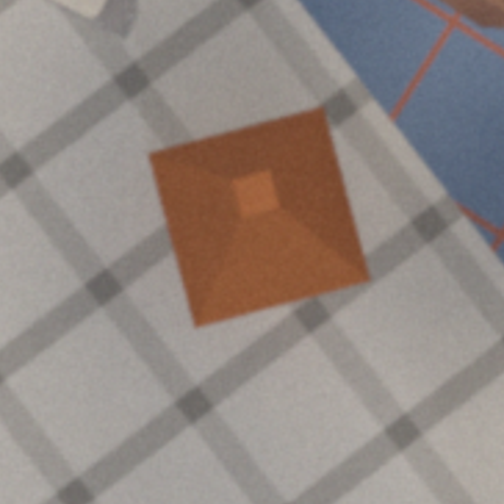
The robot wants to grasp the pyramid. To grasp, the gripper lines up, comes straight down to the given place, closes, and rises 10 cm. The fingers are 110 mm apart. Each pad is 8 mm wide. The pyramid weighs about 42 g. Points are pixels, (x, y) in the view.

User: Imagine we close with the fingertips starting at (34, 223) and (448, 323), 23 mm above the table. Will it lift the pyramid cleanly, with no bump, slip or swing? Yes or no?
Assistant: No
